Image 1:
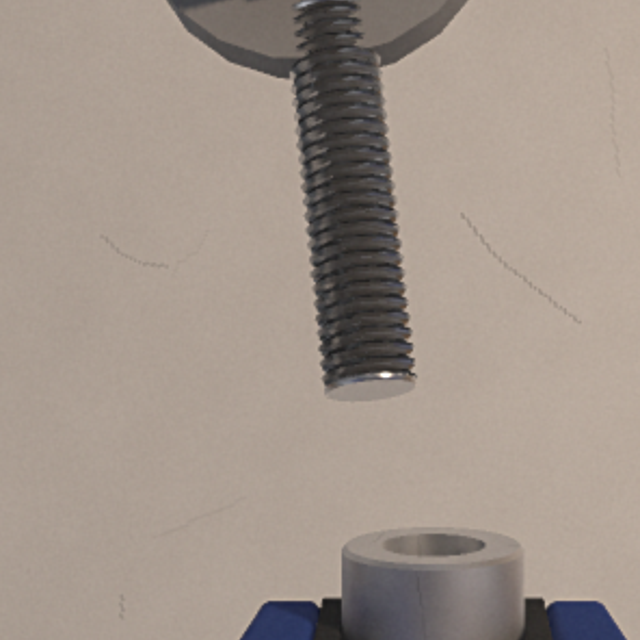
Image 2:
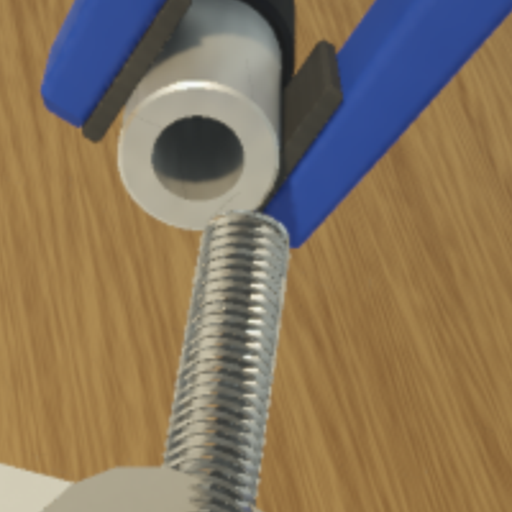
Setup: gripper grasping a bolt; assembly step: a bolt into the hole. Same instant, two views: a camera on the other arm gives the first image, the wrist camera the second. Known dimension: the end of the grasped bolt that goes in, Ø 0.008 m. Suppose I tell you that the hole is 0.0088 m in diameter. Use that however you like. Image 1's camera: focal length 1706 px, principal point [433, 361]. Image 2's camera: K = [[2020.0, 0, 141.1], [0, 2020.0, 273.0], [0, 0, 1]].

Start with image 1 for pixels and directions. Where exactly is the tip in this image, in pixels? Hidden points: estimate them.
[371, 390]
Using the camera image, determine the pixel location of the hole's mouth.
[433, 544]
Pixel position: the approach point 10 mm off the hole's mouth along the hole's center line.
[433, 425]
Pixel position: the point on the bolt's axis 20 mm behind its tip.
[345, 160]
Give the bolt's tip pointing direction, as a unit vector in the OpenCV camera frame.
[0.12, 0.96, -0.24]
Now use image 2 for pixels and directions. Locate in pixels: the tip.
[246, 238]
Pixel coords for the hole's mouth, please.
[198, 158]
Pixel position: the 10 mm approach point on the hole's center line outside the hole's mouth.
[193, 204]
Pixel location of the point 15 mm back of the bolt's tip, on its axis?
[226, 369]
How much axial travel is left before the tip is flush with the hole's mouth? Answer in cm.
1.30 cm
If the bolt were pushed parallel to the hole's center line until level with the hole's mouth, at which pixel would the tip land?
[249, 177]
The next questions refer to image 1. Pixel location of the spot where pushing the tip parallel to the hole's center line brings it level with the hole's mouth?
[371, 547]
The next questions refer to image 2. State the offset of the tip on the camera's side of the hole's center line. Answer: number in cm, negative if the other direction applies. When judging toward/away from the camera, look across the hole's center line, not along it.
-0.15
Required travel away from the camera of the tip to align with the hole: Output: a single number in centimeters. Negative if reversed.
-0.15
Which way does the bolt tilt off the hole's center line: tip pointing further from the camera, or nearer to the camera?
nearer
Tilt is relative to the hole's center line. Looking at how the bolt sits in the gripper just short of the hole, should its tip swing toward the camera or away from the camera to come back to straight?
Its tip should swing 21° away from the camera.
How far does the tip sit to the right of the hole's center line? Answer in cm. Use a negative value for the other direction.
0.49
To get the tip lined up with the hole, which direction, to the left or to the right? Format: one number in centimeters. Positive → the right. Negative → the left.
-0.49
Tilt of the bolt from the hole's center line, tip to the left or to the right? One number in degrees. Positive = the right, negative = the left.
4
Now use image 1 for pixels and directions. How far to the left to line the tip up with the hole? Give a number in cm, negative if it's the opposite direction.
-0.51
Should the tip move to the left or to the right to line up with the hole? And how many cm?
right, 0.51 cm
